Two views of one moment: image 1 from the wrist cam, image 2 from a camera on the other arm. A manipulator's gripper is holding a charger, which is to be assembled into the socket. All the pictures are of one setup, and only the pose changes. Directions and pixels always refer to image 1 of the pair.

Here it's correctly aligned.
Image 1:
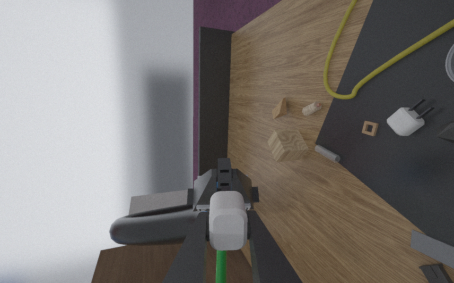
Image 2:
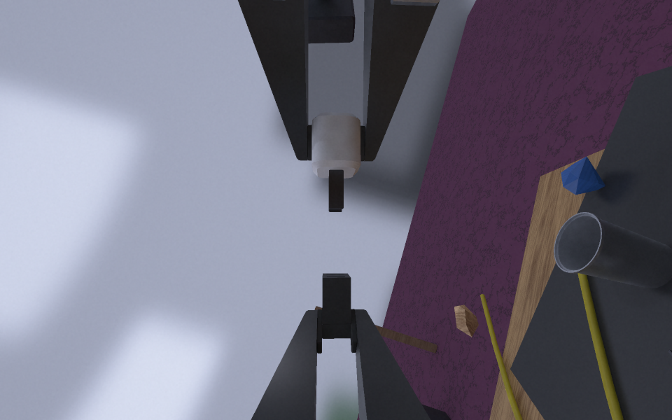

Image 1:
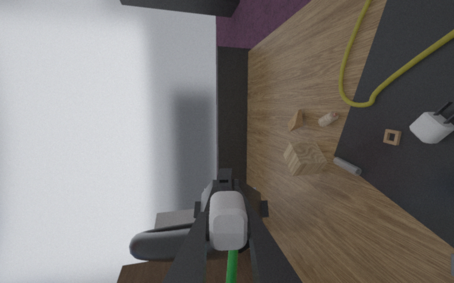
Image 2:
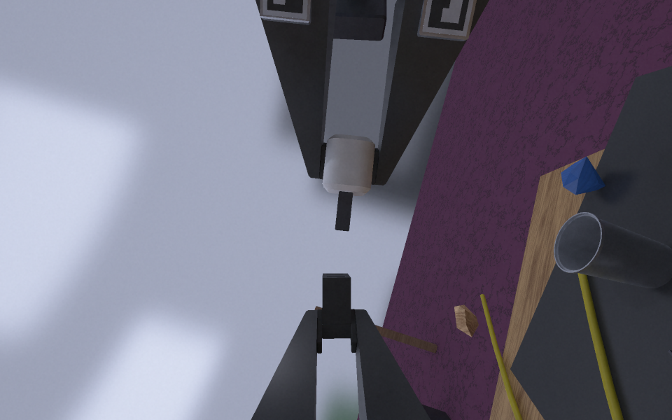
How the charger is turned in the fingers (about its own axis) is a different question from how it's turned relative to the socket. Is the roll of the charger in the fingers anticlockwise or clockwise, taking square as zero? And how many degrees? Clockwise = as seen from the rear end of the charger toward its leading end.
0.0°

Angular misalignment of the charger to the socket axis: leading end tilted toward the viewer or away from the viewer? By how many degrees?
Toward, 3.5°

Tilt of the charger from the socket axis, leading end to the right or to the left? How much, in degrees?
Left, 6.7°
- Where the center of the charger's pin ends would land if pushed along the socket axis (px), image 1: (227,184)
